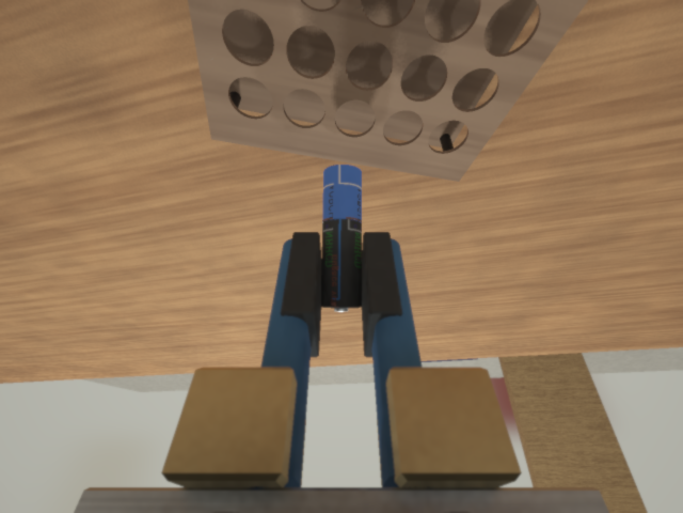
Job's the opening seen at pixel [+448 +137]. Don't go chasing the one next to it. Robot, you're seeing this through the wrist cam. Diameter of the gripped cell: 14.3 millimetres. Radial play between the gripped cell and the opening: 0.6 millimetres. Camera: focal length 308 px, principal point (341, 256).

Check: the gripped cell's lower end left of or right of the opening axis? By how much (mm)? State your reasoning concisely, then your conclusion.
Tip at (342, 171), opening at (448, 137)
Gap along the axis ≈ 18.6 mm
Pushed straight in, it lands at (342, 140)
Its miss has a component of 104.9 px left
Scale that way ≈ 2.54 px/mm
Offset = 104.9 / 2.54 = 41.3 mm
Answer: 41.3 mm left

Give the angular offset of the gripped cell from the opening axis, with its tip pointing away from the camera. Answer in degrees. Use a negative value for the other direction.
-24

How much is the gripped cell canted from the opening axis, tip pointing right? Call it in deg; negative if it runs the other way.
7

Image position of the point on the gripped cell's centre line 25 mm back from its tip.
(341, 237)

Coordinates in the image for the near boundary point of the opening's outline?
(448, 121)

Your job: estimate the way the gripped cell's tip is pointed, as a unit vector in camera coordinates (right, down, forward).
[0.01, -0.99, 0.13]

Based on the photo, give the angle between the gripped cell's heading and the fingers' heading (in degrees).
35

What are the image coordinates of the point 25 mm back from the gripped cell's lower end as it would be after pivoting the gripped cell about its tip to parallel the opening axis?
(342, 224)
